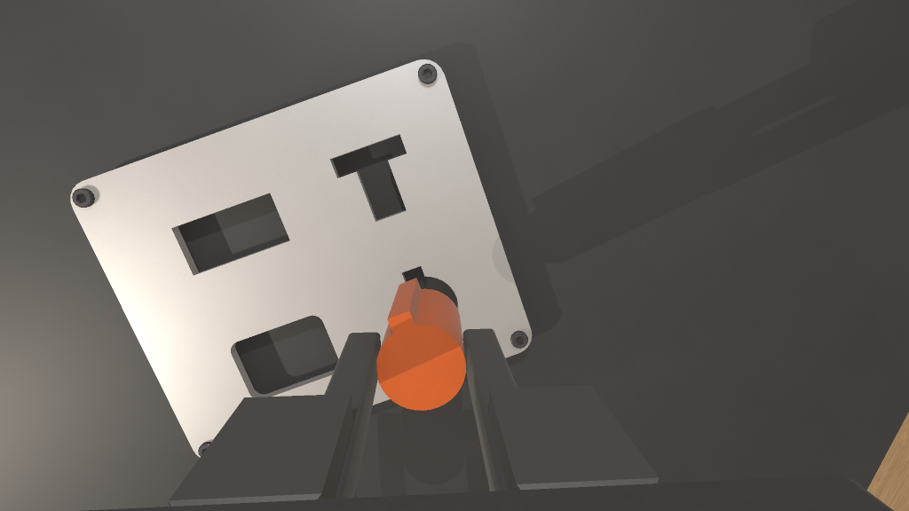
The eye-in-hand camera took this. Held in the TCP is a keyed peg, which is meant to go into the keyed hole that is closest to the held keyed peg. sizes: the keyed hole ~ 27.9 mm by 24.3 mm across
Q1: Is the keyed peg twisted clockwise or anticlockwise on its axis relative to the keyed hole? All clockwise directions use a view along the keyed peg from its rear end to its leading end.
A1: anticlockwise

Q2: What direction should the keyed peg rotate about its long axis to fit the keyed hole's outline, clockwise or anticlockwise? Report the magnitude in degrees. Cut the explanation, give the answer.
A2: clockwise, 2.2°

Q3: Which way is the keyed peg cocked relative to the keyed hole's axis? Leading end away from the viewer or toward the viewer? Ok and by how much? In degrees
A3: away, 0.9°

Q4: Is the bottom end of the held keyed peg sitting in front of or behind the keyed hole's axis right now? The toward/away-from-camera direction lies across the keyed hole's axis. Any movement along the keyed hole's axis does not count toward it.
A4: in front

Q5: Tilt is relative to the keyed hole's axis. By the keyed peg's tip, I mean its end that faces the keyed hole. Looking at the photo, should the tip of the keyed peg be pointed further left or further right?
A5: It should be pointed further left.

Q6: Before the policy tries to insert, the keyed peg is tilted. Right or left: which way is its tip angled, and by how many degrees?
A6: Right, 2.0 degrees

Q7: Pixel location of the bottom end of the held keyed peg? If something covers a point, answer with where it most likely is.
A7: (425, 322)

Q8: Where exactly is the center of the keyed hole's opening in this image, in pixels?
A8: (425, 308)

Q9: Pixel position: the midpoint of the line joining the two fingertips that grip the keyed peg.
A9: (422, 346)

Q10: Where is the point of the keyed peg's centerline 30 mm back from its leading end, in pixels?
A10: (422, 355)

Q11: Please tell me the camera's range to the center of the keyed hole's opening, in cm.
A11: 20.2 cm

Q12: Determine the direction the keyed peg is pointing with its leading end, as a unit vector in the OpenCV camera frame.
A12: [-0.02, -0.17, 0.99]

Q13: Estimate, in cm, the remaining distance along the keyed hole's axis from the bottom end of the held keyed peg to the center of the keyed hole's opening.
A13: 2.64 cm

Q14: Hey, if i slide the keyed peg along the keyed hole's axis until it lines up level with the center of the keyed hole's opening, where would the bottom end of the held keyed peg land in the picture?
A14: (425, 301)

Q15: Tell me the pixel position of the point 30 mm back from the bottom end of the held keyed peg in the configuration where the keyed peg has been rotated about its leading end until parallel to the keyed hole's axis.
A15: (426, 357)
